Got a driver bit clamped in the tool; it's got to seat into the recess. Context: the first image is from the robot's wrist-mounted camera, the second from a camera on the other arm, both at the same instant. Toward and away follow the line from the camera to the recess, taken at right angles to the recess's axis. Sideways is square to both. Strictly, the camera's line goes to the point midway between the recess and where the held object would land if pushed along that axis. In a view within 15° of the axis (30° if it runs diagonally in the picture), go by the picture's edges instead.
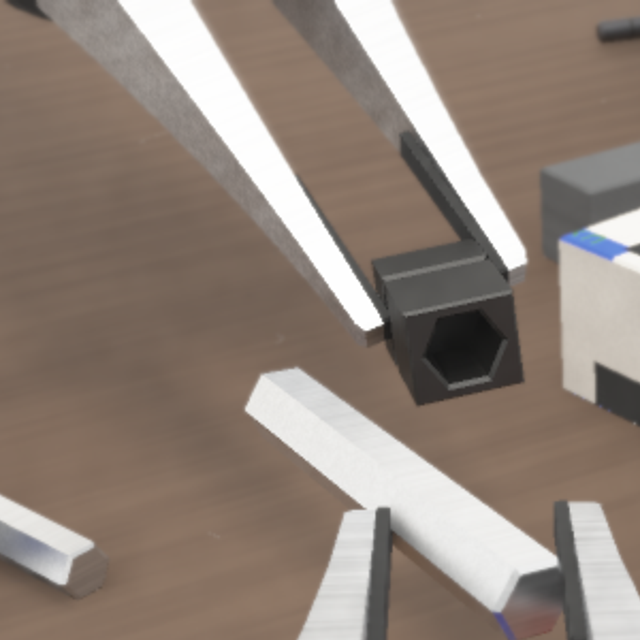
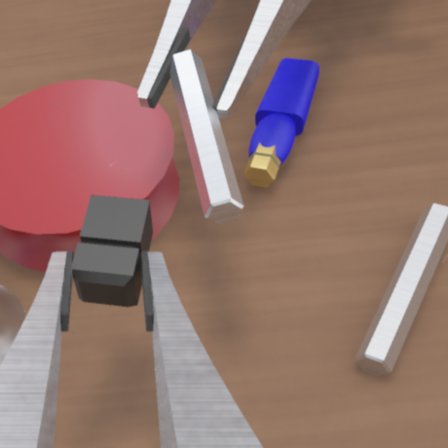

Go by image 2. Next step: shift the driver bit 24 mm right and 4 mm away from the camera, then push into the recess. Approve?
No. That move goes the wrong way. Tilt the driver bit's back end 17 degrees right and 6 degrees towards the camera, pivoting on its leading end. Twist it 10 degrees counterclockwise, as seen from its back end. Shift the driver bit 24 mm left and 4 mm away from the camera. Then push it straight in.

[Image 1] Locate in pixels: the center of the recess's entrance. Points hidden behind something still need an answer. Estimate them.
[464, 349]

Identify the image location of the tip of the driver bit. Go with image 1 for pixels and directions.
[278, 401]

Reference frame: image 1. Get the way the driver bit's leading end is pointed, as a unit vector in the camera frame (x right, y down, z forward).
[-0.51, -0.42, 0.75]

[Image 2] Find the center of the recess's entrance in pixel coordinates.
[122, 212]

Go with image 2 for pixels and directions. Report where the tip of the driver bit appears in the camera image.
[224, 213]

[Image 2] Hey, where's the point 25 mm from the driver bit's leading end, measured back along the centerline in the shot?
[205, 142]

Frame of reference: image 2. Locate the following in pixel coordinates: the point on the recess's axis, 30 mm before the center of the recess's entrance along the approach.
[144, 124]

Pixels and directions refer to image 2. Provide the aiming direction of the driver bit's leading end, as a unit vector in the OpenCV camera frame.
[0.11, 0.78, -0.61]

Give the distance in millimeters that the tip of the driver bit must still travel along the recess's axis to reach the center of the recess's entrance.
3 mm

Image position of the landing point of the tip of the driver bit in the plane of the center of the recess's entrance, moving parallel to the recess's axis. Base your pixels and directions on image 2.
[223, 222]

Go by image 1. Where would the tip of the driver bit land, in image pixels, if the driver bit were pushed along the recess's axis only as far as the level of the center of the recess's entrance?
[275, 393]
